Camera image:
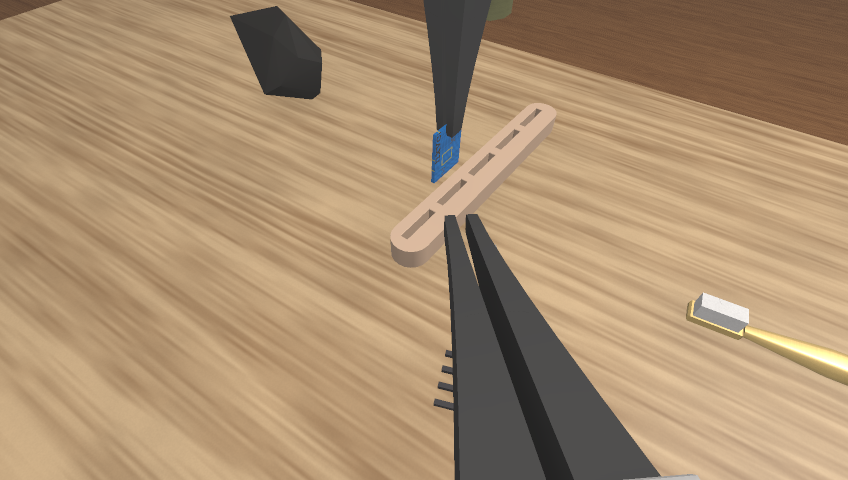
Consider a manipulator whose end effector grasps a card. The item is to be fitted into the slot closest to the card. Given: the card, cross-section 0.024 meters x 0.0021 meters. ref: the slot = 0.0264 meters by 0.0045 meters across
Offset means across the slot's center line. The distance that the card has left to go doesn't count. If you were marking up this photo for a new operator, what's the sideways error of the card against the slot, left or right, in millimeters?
Left, 5.1 mm
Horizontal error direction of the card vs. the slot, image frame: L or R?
L
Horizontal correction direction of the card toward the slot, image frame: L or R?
R
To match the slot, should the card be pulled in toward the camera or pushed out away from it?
Pushed out
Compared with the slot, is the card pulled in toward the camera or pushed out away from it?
Pulled in
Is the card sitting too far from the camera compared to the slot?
No
